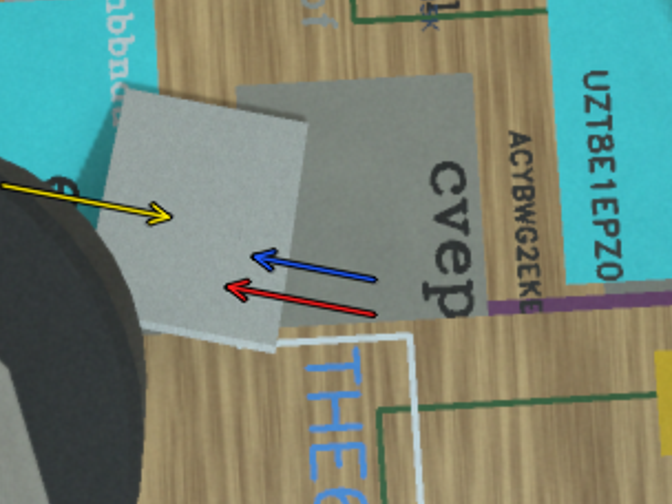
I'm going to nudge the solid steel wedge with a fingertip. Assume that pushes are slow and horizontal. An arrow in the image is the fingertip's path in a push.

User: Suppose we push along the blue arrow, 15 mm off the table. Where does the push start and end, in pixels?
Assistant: From (374, 279) to (255, 257)

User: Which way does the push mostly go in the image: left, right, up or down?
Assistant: left

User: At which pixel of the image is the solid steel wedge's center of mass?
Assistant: (191, 245)

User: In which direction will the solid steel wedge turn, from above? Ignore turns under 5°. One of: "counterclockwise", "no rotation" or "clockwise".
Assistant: no rotation
